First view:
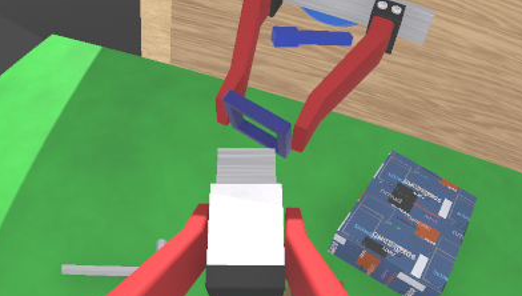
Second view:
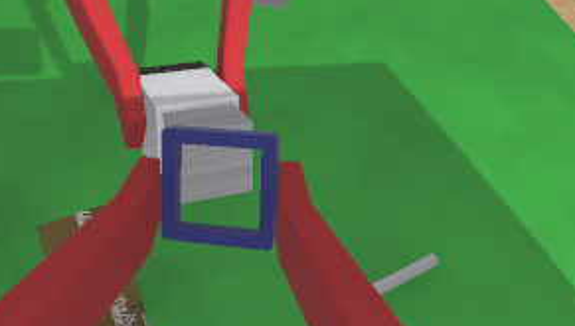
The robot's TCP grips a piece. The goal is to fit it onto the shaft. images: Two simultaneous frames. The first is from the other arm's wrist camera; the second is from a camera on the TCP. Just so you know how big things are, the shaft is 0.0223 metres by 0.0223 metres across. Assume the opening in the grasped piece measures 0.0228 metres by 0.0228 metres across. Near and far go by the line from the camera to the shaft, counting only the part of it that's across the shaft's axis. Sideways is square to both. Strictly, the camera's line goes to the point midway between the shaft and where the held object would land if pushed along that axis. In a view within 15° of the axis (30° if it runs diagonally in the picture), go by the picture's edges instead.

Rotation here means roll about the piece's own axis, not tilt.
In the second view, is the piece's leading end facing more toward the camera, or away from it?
away
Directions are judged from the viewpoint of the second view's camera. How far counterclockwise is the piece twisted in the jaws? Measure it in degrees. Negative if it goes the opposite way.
0
